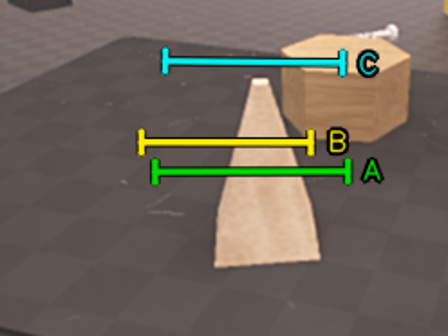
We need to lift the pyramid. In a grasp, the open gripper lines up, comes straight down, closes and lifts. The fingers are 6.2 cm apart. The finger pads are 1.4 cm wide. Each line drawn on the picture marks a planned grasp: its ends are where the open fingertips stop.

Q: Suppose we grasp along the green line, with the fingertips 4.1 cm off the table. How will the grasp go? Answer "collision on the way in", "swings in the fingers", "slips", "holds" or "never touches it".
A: never touches it
